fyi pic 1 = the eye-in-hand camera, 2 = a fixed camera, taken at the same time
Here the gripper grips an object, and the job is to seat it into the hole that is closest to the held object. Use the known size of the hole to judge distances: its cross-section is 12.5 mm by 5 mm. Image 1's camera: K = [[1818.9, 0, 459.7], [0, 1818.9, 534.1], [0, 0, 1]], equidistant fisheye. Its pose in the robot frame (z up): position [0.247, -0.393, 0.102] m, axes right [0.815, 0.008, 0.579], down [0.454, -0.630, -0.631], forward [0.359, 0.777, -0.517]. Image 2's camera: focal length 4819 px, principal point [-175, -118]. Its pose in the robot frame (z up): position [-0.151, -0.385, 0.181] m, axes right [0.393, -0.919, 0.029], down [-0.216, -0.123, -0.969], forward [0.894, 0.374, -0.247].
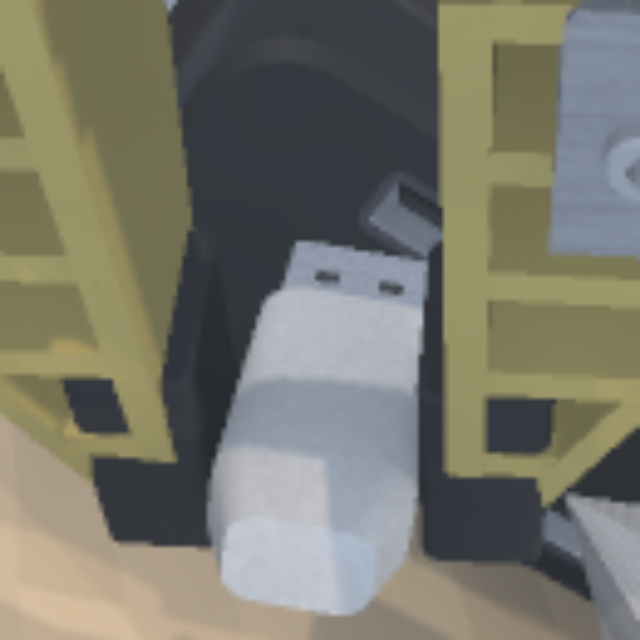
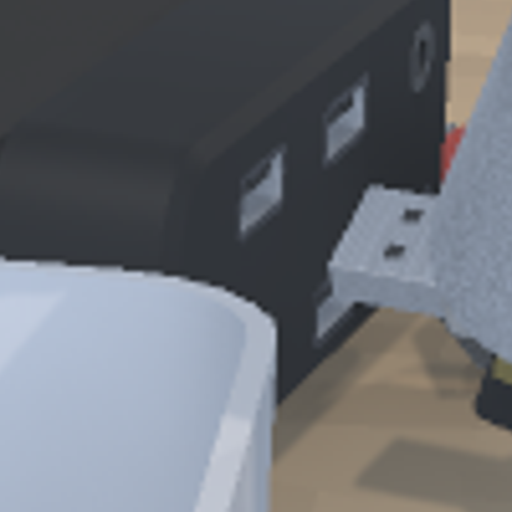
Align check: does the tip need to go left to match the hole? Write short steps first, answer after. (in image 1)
Tip at [362, 273], hole at [439, 236]
Gap along the axis ≈ 11.5 mm
Pushed straight in, it lands at [370, 208]
Its miss has a component of 71.1 px left
Scale that way ≈ 11.07 px/mm
Offset = 71.1 / 11.07 = 6.4 mm
=> no

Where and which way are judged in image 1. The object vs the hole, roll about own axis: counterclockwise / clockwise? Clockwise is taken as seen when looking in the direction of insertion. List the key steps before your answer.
Across its tip, its midline runs from [293, 261] to [432, 285]
Matched to the hole, that would run from [303, 235] to [420, 310]
So it's rolled about 26° counterclockwise
=> counterclockwise

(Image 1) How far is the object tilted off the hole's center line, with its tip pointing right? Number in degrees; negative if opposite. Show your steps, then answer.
Tip at [362, 273]
30 mm back along its center line: [318, 476]
If it were straight, that would be at [337, 487]
The difference has a component of 20.4 px left
At about 14.03 px/mm, that's 20.4 / 14.03 = 1.5 mm
Its rear end leans asin(1.5 / 30) = 3° that way, so its tip points right
=> 3

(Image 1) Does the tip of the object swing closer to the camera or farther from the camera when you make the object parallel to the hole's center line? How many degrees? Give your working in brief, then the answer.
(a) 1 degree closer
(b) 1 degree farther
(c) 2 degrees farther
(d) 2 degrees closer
If it were straight, the object would be seen about 31° from end-on
It's seen about 29° from end-on
Its rear end leans 31 - 29 = 2° closer to the camera, so its tip points farther from the camera
=> d

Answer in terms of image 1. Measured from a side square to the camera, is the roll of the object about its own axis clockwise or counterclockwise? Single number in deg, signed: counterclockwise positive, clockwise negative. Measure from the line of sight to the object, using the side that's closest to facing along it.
3

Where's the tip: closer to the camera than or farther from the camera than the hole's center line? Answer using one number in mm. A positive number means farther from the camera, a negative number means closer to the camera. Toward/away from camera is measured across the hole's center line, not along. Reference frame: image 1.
-2.2

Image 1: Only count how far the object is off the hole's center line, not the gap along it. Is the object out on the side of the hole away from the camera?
No

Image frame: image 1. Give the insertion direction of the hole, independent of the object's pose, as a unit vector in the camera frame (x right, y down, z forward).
[0.02, -0.63, 0.78]

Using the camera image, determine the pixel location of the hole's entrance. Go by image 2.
[262, 192]

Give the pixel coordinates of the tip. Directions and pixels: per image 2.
[350, 240]

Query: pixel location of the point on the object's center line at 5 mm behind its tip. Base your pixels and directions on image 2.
[398, 249]

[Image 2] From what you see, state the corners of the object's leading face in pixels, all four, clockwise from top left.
[369, 184], [374, 217], [331, 298], [326, 264]

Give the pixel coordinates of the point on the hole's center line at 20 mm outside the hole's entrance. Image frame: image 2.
[454, 222]

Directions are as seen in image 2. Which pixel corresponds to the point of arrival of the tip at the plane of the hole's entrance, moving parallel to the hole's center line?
[239, 223]

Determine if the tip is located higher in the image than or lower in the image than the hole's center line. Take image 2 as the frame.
lower

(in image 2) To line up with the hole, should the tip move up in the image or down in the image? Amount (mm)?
3.4 mm up
